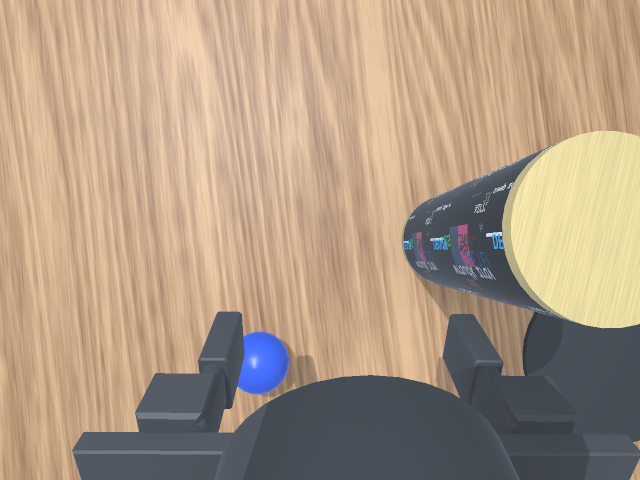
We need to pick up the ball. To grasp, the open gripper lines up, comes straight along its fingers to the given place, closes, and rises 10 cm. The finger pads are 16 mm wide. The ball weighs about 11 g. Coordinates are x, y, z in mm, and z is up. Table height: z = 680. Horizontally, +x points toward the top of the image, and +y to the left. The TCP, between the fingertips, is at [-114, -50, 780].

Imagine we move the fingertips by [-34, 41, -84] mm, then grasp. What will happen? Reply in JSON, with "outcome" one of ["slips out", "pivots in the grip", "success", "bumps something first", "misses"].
{"outcome": "success"}
